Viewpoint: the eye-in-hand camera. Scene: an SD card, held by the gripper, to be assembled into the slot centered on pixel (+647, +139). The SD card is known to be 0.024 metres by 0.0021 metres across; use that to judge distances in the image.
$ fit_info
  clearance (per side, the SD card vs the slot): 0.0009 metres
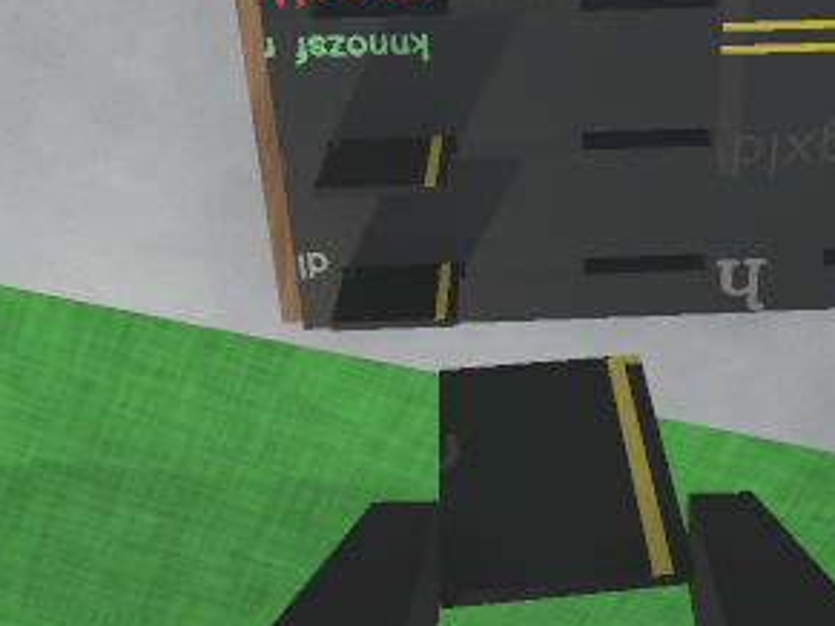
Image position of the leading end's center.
(540, 367)
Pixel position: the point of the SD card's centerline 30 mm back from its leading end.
(567, 572)
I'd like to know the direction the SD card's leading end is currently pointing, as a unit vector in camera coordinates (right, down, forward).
[-0.11, -0.47, 0.87]
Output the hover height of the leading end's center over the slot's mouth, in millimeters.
88.6 mm
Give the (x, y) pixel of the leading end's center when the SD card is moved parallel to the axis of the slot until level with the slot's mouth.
(530, 95)
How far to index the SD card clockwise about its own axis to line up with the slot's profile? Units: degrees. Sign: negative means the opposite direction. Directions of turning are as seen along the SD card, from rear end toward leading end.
0.0
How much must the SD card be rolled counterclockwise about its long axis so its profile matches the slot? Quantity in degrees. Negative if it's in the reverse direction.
0.0
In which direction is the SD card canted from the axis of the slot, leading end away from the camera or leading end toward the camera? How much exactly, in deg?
toward, 4.7 degrees
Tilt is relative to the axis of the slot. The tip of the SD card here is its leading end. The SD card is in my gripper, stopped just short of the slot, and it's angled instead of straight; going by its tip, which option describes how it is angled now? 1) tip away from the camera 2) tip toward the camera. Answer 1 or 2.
2
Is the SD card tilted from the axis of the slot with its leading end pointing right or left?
left
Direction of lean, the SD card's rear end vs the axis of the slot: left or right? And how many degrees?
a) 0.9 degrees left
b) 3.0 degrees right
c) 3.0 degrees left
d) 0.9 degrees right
b
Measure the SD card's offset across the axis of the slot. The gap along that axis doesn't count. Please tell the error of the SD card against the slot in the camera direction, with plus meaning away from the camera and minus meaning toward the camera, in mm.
-13.1 mm
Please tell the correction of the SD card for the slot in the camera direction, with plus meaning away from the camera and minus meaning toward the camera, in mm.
+13.1 mm
